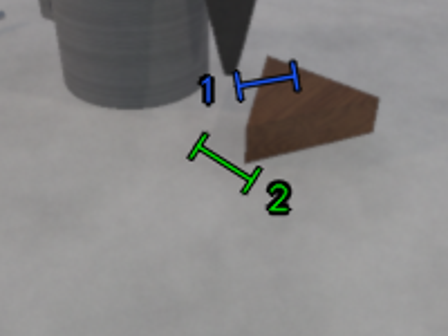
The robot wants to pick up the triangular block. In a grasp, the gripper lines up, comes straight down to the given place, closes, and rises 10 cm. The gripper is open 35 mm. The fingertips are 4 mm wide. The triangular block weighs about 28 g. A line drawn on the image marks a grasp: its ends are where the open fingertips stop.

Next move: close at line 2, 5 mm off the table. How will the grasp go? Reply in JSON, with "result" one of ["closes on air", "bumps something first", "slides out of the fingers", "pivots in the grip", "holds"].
{"result": "closes on air"}
